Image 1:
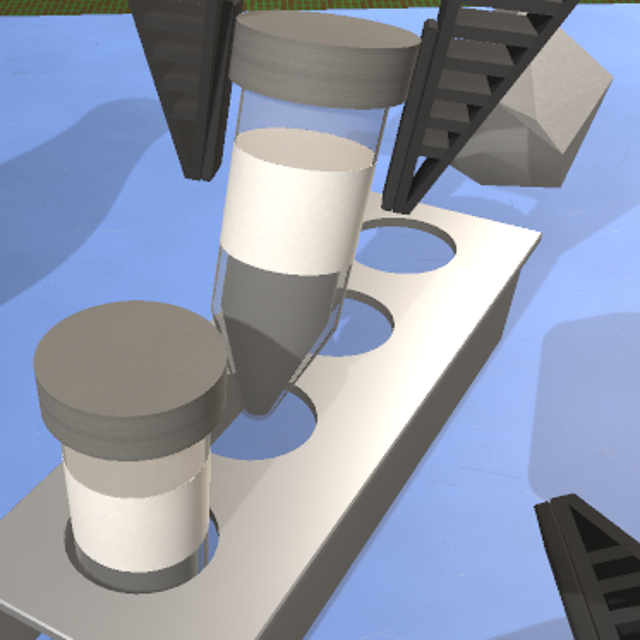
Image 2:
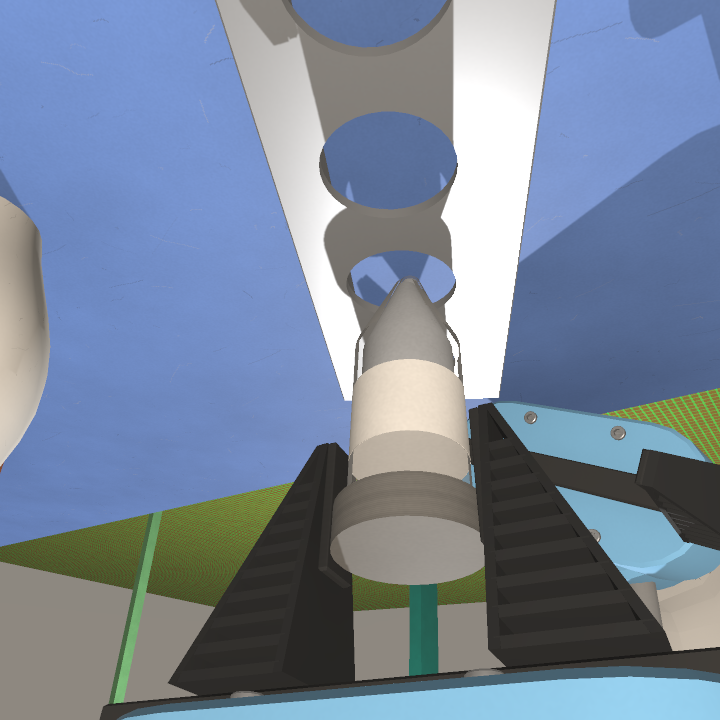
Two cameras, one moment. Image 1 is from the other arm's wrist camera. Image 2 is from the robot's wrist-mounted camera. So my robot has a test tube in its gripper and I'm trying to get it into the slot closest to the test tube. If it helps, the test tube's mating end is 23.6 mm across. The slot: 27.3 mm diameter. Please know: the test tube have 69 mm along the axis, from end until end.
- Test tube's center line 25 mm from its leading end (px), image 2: (407, 363)
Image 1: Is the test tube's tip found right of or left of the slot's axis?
Right
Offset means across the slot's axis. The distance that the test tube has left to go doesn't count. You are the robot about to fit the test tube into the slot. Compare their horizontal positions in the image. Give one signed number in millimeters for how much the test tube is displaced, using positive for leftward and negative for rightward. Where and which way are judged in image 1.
-1.5 mm
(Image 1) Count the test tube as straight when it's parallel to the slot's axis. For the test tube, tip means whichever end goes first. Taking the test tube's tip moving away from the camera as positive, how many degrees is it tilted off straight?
-9°
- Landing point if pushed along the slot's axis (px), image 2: (406, 284)
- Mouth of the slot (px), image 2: (401, 286)
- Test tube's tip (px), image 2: (406, 286)
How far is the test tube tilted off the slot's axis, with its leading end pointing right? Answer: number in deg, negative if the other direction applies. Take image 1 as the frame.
-6
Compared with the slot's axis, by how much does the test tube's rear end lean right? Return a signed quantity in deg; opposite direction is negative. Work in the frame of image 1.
6
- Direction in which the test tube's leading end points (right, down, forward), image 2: [0.04, -0.75, 0.66]
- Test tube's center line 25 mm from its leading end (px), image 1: (277, 295)
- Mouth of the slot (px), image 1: (247, 413)
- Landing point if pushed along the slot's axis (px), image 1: (255, 414)
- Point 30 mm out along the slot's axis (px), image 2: (399, 393)
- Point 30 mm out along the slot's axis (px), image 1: (254, 282)
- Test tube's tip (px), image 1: (255, 412)
